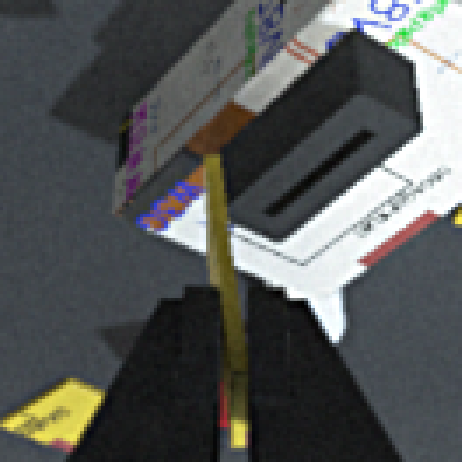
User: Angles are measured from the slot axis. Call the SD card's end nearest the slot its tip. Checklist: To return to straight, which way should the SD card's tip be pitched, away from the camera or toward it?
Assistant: The tip should be pitched 6° away from the camera.
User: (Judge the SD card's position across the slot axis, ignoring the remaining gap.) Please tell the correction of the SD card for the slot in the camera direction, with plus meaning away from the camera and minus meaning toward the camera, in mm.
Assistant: +6.1 mm
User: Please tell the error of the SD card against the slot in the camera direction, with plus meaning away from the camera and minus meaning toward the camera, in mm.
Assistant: -6.1 mm
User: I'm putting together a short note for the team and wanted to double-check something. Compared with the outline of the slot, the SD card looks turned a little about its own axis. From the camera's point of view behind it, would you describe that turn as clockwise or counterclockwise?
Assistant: Counterclockwise
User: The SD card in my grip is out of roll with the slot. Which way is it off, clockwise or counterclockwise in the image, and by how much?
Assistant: Counterclockwise, by 36°.
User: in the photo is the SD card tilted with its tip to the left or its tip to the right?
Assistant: left
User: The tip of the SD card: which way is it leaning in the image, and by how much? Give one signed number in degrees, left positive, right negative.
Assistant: 7°
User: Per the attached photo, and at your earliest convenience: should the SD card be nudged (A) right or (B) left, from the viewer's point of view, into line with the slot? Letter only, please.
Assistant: A
